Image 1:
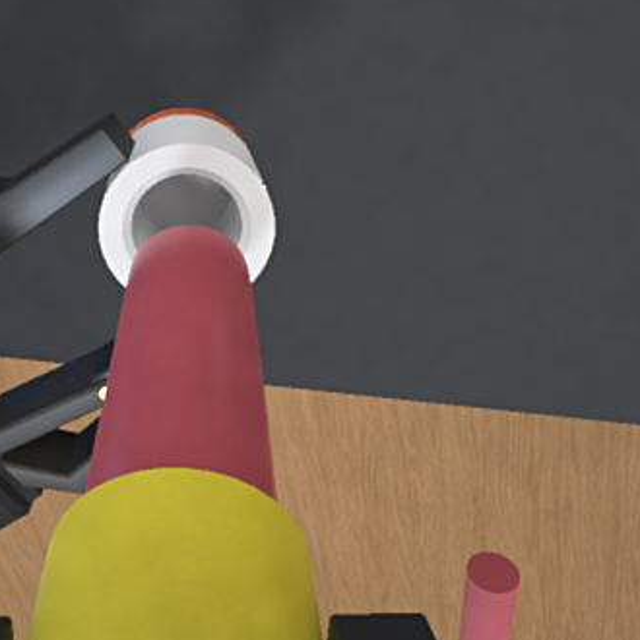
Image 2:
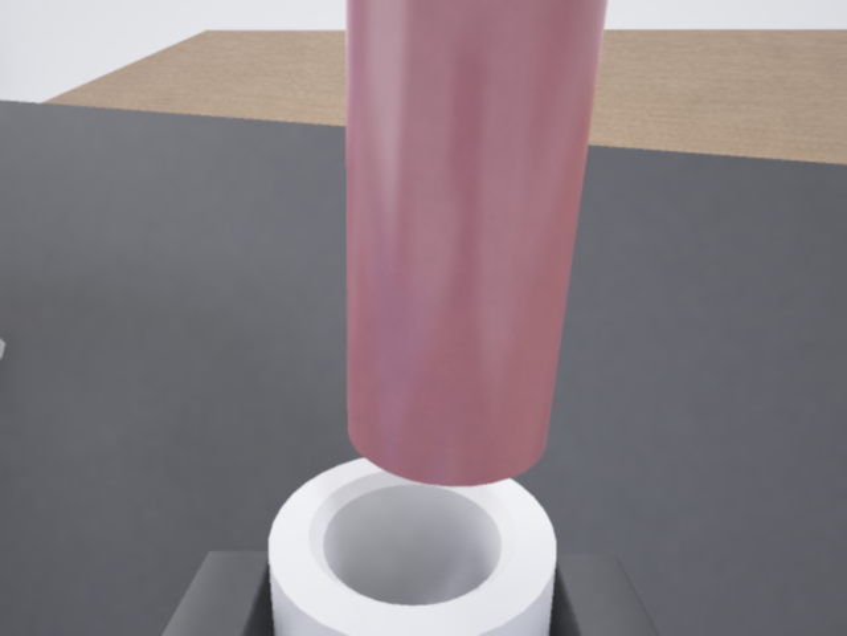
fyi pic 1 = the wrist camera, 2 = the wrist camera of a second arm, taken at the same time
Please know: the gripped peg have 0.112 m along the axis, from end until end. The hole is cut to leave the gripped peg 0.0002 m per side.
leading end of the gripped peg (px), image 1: (189, 280)
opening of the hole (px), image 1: (186, 230)
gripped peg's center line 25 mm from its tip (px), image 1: (186, 340)
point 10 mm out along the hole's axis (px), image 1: (187, 245)
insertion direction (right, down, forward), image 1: [0.00, -0.39, 0.92]
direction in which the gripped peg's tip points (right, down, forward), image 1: [0.04, -0.45, 0.89]
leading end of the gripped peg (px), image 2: (446, 424)
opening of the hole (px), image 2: (412, 523)
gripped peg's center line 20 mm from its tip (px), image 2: (455, 281)
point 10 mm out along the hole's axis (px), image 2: (413, 464)
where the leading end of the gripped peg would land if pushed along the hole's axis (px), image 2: (442, 538)
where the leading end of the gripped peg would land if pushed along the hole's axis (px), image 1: (187, 251)
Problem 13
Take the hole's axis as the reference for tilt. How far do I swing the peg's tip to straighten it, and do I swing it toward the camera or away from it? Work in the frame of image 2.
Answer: 4°, toward the camera
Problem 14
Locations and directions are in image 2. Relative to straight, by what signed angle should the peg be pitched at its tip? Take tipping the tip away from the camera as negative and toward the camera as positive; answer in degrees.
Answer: +4°
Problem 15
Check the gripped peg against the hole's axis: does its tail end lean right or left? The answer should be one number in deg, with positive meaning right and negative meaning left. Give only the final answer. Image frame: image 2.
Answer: 2
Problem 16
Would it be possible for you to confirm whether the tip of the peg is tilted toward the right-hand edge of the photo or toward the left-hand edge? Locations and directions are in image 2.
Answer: It is tilted toward the left-hand edge.
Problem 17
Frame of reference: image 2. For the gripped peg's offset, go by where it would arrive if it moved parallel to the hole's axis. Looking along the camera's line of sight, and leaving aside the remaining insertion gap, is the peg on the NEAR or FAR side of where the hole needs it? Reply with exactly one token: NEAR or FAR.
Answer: NEAR
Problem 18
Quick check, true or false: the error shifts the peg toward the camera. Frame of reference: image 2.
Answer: True
